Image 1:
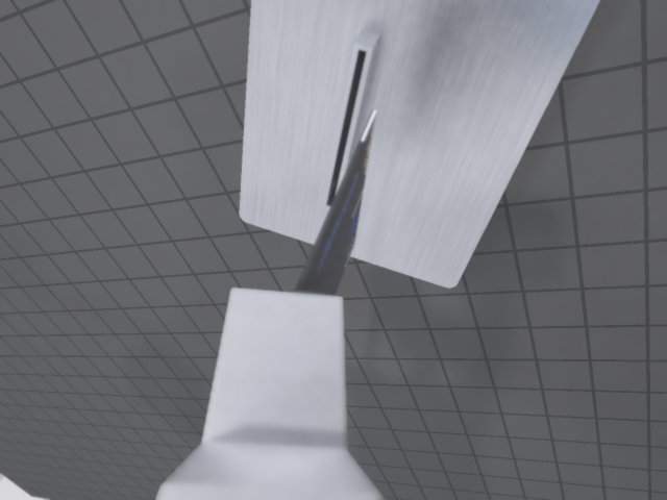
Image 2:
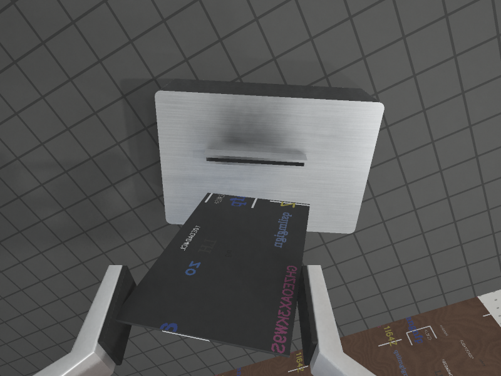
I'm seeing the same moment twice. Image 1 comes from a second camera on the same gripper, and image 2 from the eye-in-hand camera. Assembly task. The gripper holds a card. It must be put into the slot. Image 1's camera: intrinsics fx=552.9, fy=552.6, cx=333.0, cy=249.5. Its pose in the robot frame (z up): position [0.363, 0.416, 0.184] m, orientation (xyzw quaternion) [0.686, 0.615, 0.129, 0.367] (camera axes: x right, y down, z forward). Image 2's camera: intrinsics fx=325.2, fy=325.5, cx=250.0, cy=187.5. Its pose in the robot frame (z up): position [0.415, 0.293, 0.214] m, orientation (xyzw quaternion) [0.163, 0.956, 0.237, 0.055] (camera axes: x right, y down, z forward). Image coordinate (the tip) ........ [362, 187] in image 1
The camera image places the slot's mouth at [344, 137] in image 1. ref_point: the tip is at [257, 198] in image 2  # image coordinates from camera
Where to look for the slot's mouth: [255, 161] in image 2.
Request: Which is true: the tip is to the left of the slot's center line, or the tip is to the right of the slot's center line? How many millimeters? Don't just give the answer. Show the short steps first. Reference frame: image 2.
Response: Tip at [257, 198], slot at [255, 161]
Gap along the axis ≈ 22.4 mm
Pushed straight in, it lands at [257, 179]
Its miss has a component of 3.0 px right
Scale that way ≈ 1.75 px/mm
Offset = 3.0 / 1.75 = 1.7 mm
=> right, 1.7 mm
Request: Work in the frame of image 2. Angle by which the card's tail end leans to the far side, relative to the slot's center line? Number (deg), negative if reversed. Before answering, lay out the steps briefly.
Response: Tip at [257, 198]
50 mm back along its center line: [230, 259]
If it were straight, that would be at [256, 264]
The difference has a component of 2.4 px to the near side
At about 2.02 px/mm, that's 2.4 / 2.02 = 1.2 mm
Its tail end leans asin(1.2 / 50) = 1° that way, so its tip points to the far side
=> -1
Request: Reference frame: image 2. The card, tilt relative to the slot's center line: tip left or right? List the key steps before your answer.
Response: Tip at [257, 198]
50 mm back along its center line: [230, 259]
If it were straight, that would be at [256, 264]
The difference has a component of 25.7 px left
At about 2.61 px/mm, that's 25.7 / 2.61 = 9.8 mm
Its tail end leans asin(9.8 / 50) = 11° that way, so its tip points right
=> right
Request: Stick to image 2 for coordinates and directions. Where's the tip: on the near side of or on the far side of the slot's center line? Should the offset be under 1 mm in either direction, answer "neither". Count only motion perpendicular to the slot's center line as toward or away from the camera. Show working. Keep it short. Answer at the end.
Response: Image 2: tip at [257, 198], slot at [255, 161]
Image 1: tip at [362, 187], slot at [344, 137]
Let g be the gap along the axis, d the offset away from image 2's camera, and s the offset to the right in image 2
s ≈ 1.7 mm
In image 2 it looks 19.0 mm out along the axis: 0.4 g + 0.92 d - 0.01 s = 19.0
In image 1 it looks 9.3 mm out along the axis: 0.57 g - 0.2 d - 0.8 s = 9.3
Solving: g = 22.5 mm, d = 10.9 mm
=> far side
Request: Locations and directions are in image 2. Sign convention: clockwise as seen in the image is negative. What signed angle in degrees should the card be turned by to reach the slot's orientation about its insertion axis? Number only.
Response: -3
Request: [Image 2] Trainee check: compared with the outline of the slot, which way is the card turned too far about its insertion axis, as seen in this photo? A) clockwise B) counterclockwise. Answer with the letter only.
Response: B
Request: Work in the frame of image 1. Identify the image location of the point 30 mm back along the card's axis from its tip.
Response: [325, 278]
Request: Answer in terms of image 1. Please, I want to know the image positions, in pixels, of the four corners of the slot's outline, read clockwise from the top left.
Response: [358, 50], [366, 52], [332, 206], [326, 204]
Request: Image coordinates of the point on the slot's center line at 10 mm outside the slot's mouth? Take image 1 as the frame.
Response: [334, 155]
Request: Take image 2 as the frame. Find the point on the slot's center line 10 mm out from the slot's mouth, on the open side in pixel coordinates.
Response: [254, 169]
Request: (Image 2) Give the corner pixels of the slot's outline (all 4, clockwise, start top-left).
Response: [206, 157], [304, 162], [303, 166], [206, 161]
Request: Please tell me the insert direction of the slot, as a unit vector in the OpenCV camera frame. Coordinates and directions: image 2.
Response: [0.03, -0.47, 0.88]
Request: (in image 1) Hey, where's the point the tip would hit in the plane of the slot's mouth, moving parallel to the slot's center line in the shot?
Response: [380, 142]
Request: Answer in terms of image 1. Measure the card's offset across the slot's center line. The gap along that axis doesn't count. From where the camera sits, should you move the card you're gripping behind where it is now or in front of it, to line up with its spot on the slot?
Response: Behind
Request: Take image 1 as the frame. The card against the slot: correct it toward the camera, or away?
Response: away
